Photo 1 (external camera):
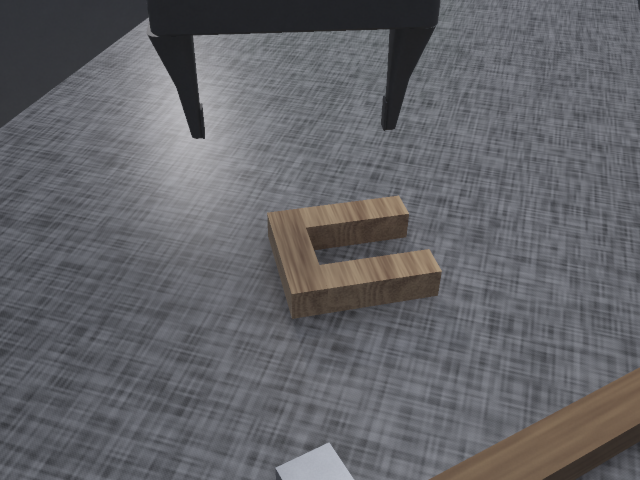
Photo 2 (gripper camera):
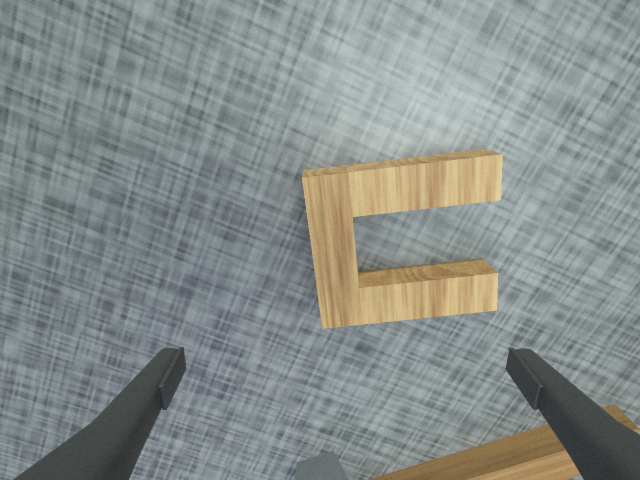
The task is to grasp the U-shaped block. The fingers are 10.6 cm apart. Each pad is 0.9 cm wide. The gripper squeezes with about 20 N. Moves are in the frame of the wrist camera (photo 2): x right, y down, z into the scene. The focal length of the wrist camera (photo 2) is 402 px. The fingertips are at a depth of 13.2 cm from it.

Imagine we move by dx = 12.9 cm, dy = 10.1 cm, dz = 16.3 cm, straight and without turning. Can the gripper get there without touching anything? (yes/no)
no
